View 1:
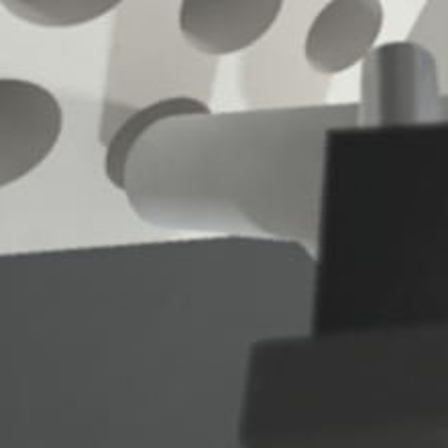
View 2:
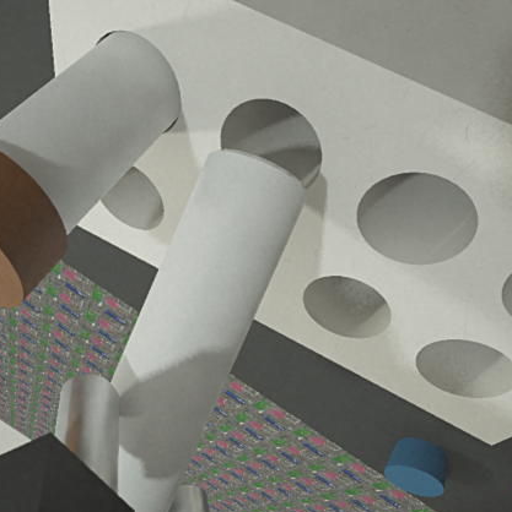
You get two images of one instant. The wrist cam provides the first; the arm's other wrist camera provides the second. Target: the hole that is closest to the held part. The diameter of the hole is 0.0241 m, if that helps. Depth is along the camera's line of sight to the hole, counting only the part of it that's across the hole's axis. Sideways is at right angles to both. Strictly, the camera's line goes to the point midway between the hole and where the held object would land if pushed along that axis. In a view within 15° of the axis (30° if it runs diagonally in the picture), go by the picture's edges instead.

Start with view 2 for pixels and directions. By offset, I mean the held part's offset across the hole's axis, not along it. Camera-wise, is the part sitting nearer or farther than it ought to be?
nearer

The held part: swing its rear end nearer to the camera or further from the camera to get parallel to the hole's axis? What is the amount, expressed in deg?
33 degrees nearer

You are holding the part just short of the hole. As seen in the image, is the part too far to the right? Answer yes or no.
Yes

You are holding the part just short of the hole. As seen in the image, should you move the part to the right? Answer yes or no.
No
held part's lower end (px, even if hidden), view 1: (175, 171)
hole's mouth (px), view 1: (162, 145)
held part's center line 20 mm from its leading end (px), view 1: (233, 171)
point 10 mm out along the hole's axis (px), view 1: (184, 172)
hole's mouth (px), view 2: (269, 152)
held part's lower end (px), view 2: (258, 173)
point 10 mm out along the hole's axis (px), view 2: (250, 177)
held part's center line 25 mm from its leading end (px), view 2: (211, 282)
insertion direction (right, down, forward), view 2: [0.47, -0.73, 0.50]
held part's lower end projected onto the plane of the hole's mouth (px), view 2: (274, 151)
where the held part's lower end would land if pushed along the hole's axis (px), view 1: (156, 147)

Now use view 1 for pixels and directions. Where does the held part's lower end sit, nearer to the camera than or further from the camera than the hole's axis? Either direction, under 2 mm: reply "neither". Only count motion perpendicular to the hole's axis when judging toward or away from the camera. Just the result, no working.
neither

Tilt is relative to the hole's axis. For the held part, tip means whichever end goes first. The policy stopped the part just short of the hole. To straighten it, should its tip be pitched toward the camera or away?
Its tip should be pitched toward the camera.

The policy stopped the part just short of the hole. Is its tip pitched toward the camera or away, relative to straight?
Its tip is pitched away from the camera.
